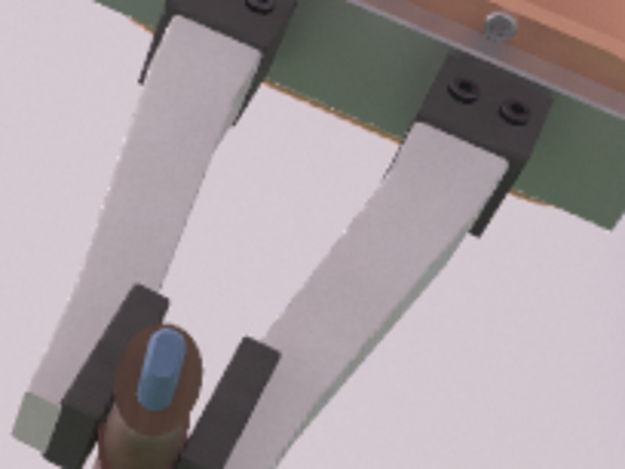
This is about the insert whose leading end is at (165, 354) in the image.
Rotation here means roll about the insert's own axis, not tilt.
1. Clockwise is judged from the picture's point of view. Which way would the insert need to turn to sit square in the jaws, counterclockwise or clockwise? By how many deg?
clockwise, 13 deg
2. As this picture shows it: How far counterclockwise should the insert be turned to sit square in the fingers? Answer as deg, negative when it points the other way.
-13
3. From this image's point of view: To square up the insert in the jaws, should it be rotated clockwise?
yes
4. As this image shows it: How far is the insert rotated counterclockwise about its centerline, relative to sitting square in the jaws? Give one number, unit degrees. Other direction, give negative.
13
